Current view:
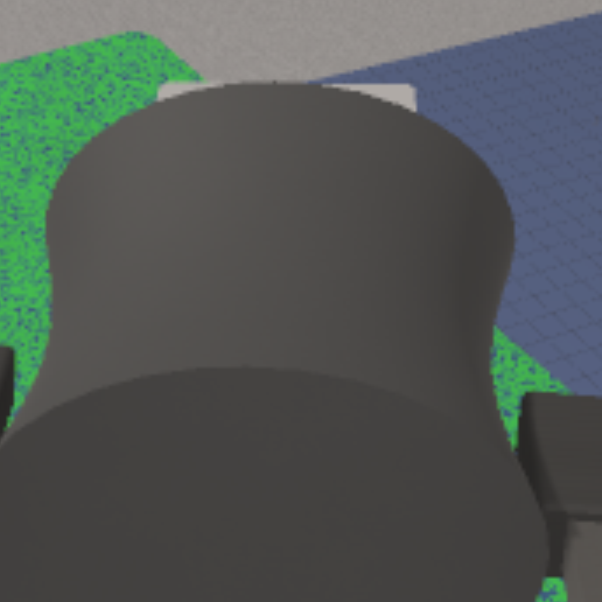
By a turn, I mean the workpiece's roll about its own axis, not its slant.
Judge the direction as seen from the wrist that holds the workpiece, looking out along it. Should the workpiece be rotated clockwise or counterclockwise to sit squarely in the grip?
clockwise
